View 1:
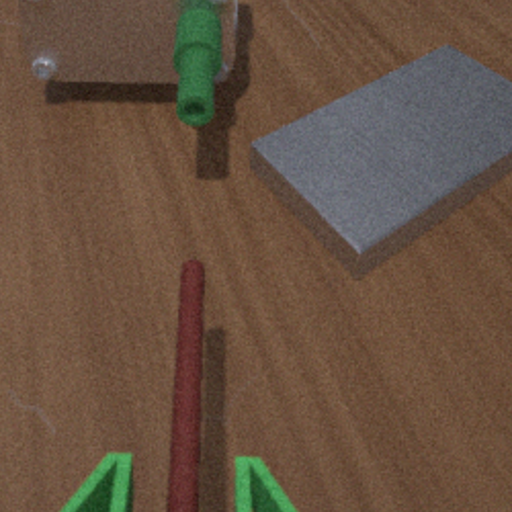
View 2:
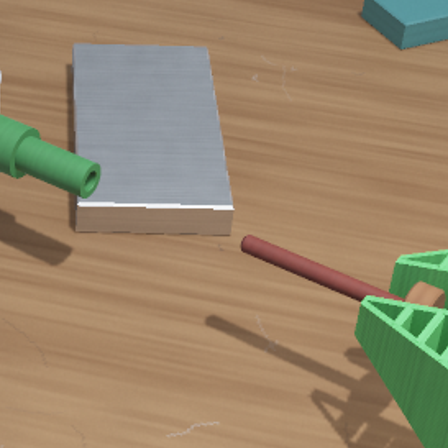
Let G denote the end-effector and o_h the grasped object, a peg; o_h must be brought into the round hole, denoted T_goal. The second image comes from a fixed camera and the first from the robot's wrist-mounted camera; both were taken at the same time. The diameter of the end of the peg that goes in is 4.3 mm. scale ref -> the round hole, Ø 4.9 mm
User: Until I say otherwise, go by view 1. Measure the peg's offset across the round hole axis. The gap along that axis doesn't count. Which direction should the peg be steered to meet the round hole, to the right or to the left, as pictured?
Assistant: It should be steered to the left.
